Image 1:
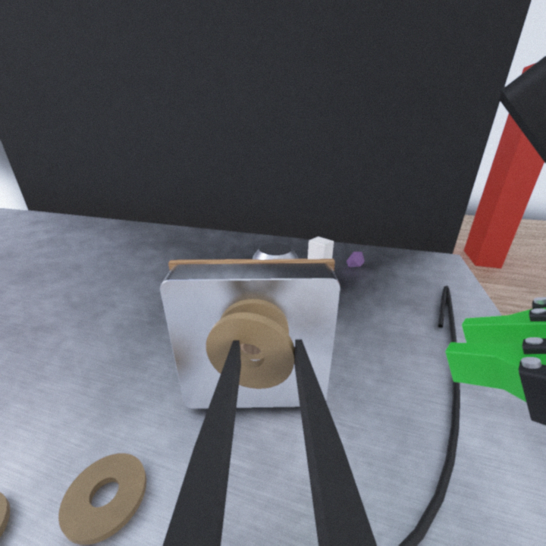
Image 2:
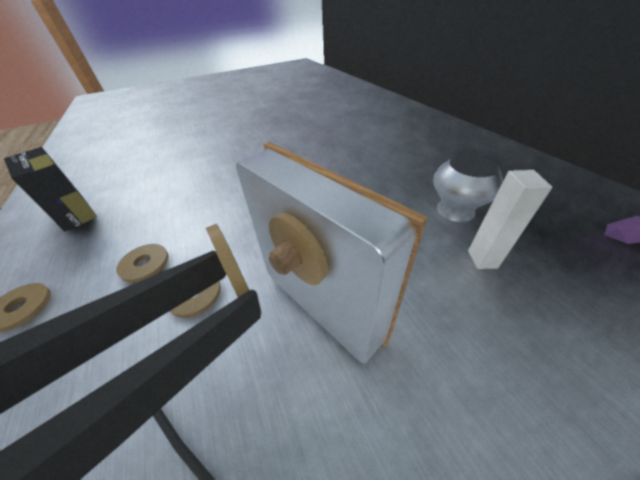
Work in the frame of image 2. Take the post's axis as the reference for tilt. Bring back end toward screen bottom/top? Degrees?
Toward screen bottom, 9°

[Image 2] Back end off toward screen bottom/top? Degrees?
Toward screen top, 9°

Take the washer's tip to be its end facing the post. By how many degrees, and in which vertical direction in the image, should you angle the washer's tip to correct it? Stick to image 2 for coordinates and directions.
9° up

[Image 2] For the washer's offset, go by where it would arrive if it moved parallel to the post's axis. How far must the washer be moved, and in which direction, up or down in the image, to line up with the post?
10.2 mm down

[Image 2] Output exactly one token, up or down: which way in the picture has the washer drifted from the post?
up

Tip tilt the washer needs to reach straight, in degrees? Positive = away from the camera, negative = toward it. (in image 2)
+8°

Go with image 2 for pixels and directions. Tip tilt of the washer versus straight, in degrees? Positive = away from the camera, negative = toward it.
-8°

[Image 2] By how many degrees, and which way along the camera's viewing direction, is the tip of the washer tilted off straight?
8° toward the camera

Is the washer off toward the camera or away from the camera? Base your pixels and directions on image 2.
toward the camera

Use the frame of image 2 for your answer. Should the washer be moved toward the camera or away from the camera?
away from the camera

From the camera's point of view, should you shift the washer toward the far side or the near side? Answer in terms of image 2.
The far side
